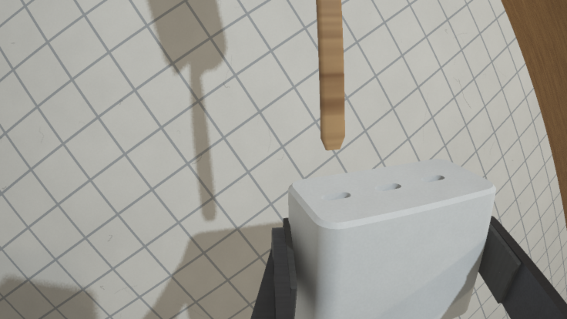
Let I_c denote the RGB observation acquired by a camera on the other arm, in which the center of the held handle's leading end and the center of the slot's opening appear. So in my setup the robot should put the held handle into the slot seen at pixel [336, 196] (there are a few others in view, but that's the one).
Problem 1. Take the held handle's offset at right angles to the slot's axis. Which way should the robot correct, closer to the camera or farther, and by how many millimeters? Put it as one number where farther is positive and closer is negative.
-10.1 mm

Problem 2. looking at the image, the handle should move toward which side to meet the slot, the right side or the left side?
the right side

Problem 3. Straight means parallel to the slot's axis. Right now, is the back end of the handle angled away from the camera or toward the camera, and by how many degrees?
Away from the camera, 2.9 degrees

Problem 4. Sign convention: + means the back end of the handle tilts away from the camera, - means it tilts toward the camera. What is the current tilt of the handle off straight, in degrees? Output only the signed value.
+2.9
